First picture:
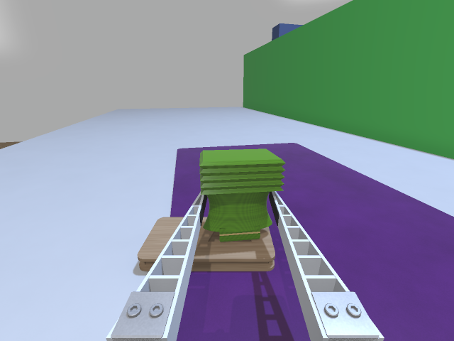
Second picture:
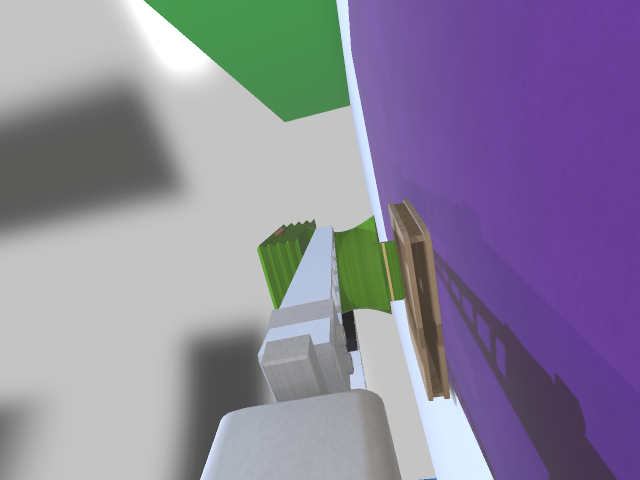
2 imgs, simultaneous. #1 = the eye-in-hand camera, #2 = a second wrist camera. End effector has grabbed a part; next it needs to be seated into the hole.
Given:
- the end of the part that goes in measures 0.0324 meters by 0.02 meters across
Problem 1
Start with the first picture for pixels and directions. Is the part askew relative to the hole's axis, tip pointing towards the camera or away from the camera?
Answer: Towards
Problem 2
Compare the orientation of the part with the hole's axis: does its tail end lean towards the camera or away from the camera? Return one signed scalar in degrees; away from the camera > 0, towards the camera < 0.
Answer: 4.0
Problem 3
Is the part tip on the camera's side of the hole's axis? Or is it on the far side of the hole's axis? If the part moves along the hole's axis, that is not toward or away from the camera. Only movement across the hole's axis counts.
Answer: Camera's side
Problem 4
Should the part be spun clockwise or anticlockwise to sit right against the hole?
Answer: clockwise
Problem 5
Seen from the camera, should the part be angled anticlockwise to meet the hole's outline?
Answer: No
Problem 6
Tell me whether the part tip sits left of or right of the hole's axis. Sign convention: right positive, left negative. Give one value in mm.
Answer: 6.9
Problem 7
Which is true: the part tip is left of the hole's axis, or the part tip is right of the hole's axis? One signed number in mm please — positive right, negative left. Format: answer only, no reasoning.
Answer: 6.9
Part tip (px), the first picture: (238, 233)
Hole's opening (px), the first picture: (229, 233)
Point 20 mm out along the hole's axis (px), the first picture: (229, 212)
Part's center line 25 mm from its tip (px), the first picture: (238, 206)
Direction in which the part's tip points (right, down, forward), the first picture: [0.00, 0.96, 0.28]
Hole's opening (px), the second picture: (402, 271)
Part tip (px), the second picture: (399, 263)
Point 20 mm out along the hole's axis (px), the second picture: (367, 278)
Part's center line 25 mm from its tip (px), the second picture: (353, 270)
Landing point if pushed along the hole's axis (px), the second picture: (401, 263)
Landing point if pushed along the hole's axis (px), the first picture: (238, 235)
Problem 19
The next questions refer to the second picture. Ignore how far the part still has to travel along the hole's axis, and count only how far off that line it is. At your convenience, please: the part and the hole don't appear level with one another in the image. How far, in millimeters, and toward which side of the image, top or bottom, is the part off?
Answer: Toward the top, 4.5 mm
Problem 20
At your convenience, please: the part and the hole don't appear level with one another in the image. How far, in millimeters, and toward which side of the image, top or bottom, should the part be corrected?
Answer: Toward the bottom, 4.5 mm
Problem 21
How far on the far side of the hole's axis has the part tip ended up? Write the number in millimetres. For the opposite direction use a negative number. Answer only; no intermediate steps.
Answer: -6.0
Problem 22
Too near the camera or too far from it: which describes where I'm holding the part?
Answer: Too near the camera.
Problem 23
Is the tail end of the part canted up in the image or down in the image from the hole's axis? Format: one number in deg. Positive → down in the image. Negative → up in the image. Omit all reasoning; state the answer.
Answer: -1.9
